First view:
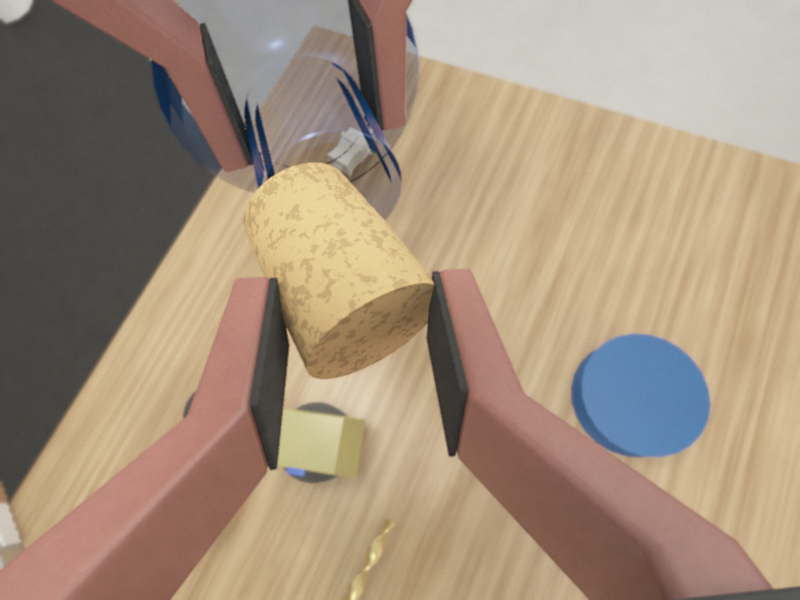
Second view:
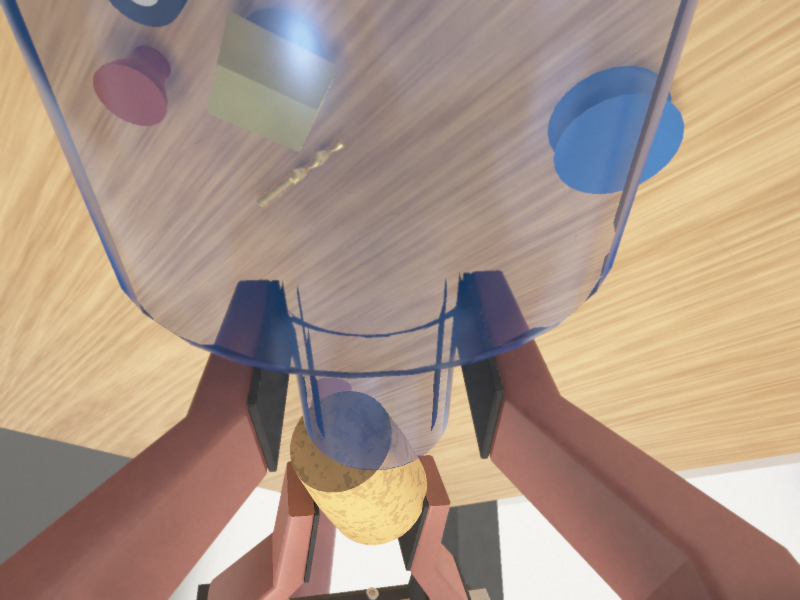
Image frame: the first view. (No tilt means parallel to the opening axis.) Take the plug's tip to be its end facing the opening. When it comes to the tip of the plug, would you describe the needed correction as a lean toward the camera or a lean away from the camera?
Away
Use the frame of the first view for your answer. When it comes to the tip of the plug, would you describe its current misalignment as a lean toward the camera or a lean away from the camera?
Toward
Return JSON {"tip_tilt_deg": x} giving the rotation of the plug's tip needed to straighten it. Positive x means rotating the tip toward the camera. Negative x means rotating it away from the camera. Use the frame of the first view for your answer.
{"tip_tilt_deg": -12}
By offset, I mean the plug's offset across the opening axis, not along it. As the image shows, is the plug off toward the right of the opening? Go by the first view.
No
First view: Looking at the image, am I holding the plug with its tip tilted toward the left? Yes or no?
Yes
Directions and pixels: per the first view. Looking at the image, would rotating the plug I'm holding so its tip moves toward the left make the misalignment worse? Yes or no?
Yes
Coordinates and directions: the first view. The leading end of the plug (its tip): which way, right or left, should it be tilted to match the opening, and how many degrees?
Right, 13°
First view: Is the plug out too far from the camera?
No
